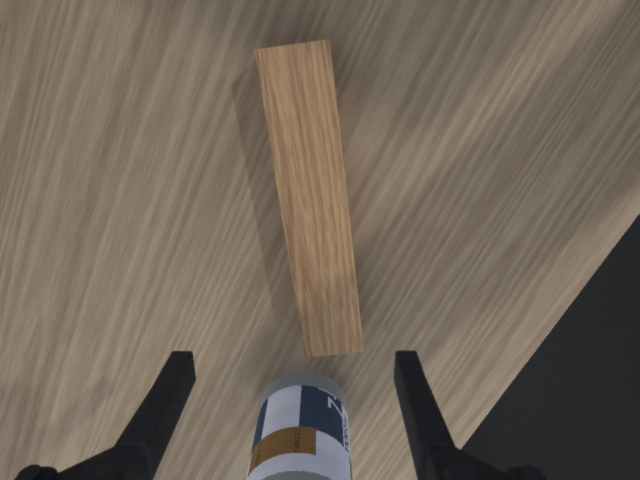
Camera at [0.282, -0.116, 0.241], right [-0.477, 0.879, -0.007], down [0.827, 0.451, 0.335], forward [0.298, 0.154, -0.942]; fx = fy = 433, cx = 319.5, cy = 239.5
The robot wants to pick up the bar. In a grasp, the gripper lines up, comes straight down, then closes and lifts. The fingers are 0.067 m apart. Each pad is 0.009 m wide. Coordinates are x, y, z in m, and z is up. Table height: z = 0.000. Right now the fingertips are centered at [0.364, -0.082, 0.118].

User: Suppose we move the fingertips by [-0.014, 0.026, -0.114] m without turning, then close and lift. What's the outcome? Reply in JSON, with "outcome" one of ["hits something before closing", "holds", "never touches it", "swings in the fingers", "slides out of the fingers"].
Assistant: {"outcome": "hits something before closing"}

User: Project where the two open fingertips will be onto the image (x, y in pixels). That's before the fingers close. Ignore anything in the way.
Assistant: [299, 246] and [414, 246]

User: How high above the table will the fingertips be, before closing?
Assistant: 0.005 m

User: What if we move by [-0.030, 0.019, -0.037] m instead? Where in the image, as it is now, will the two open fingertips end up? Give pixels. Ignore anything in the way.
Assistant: [291, 274] and [458, 273]
